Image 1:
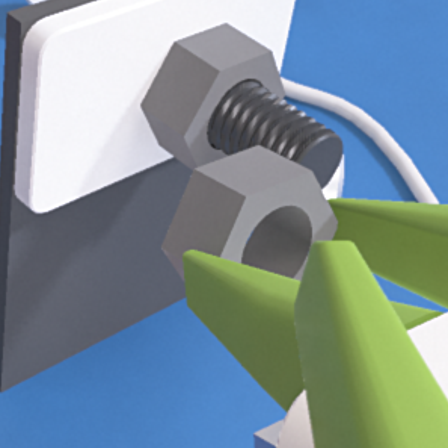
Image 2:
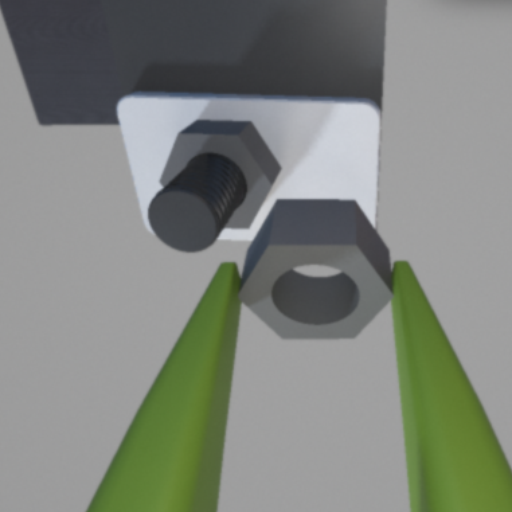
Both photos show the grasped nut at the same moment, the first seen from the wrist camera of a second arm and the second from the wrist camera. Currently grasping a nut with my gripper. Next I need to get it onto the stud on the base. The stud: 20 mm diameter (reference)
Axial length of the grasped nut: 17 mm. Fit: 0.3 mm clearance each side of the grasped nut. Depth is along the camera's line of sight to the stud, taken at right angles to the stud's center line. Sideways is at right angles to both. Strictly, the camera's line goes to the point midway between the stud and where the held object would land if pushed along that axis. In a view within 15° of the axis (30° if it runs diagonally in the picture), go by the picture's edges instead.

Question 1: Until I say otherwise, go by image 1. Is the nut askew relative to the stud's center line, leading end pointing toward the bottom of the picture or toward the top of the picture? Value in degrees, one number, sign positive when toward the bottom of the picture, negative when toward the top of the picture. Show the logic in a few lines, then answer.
Leading end at [225, 220]
10 mm back along its center line: [255, 238]
If it were straight, that would be at [256, 244]
The difference has a component of 4.8 px toward the top of the picture
At about 4.59 px/mm, that's 4.8 / 4.59 = 1.0 mm
Its back end leans asin(1.0 / 10) = 6° that way, so its leading end points toward the bottom of the picture
Answer: +6
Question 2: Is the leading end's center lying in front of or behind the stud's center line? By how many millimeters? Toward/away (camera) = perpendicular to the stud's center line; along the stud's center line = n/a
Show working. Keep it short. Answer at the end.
Image 1: leading end at [225, 220], stud at [317, 169]
Image 2: leading end at [318, 249], stud at [182, 222]
Let g be the gap along the axis, d the offset away from image 1's camera, and s the offset downward in image 1
s ≈ 22.1 mm
In image 1 it looks -10.3 mm out along the axis: 0.88 g + 0.47 d - 0.02 s = -10.3
In image 2 it looks 29.9 mm across the axis (right is positive): -1.0 d - 0.02 s = 29.9
Solving: g = 5.0 mm, d = -30.3 mm
Answer: In front, 30.3 mm
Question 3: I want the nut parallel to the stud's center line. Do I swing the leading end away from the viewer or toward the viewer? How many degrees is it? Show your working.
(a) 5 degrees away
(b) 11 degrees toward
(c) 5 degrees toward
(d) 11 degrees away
Leading end at [225, 220]
10 mm back along its center line: [255, 238]
If it were straight, that would be at [256, 244]
The difference has a component of 4.2 px toward the viewer
At about 2.2 px/mm, that's 4.2 / 2.2 = 1.9 mm
Its back end leans asin(1.9 / 10) = 11° that way, so its leading end points away from the viewer
Answer: b
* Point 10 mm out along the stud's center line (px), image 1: [348, 190]
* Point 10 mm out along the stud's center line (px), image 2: [167, 240]
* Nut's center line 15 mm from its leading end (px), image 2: [316, 290]
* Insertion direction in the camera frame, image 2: [0.05, -0.52, 0.85]
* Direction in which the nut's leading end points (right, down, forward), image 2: [-0.02, -0.68, 0.73]
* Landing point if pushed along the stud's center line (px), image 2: [320, 240]
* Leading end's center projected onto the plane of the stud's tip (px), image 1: [209, 209]
